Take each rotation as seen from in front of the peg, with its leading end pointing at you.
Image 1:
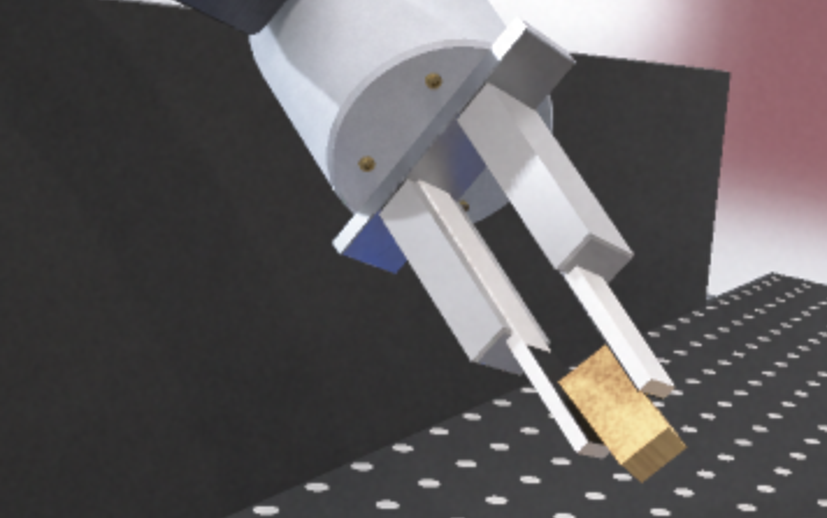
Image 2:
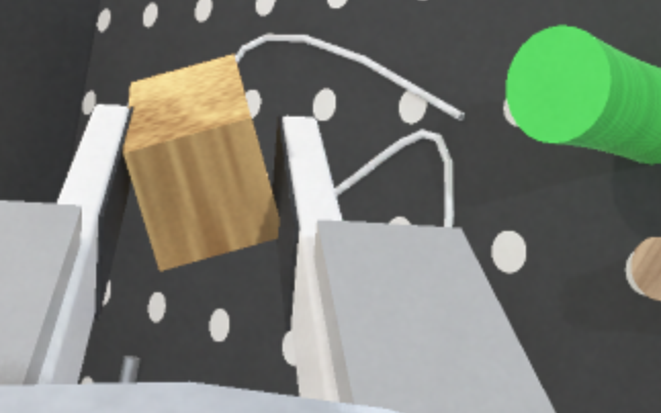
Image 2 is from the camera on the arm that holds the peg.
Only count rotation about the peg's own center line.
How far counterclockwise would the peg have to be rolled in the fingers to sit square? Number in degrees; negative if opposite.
19

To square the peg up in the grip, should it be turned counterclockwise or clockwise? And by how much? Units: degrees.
counterclockwise, 19 degrees
